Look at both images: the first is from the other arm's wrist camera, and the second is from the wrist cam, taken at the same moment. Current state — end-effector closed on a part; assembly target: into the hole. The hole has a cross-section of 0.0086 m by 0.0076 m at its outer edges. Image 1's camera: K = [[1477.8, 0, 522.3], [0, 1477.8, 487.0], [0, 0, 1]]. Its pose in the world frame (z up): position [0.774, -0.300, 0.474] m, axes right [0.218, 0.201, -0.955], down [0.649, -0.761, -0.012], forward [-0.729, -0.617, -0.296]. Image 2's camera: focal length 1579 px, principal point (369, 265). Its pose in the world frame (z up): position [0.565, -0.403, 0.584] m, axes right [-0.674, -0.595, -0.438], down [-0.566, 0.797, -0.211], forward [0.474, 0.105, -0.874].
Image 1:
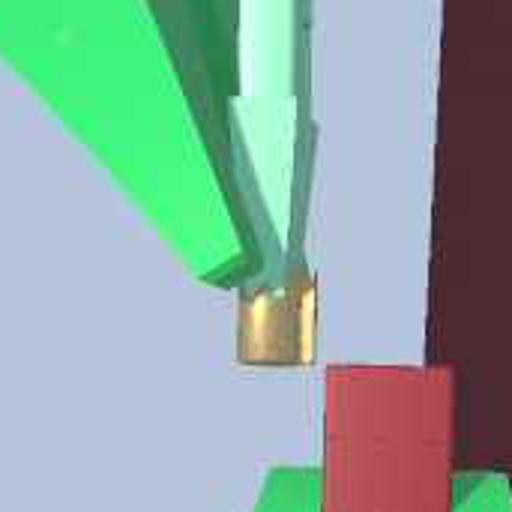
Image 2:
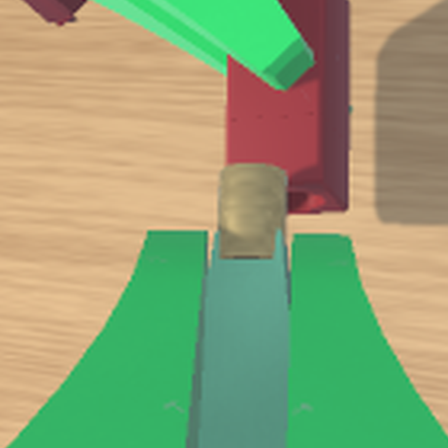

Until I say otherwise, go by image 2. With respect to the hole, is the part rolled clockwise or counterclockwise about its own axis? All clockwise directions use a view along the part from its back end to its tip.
clockwise

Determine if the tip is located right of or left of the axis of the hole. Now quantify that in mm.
left, 3.6 mm

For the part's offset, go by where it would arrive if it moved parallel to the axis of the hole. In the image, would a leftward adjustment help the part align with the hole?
No

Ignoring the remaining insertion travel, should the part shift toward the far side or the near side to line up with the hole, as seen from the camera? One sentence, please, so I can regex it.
It should shift toward the far side.

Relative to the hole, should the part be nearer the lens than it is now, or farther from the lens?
Farther

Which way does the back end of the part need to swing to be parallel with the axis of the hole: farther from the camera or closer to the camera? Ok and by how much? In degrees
farther, 1°
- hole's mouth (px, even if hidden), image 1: (391, 369)
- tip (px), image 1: (270, 363)
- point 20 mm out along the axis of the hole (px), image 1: (397, 173)
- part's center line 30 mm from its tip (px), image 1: (275, 66)
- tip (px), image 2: (253, 172)
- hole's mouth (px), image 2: (288, 200)
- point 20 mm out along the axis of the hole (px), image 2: (285, 388)
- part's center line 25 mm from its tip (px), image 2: (246, 424)
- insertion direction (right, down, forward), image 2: [0.00, -0.98, 0.21]
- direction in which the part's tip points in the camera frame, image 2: [0.01, -0.97, 0.22]
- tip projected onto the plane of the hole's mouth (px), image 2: (253, 170)
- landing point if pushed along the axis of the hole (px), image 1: (270, 365)
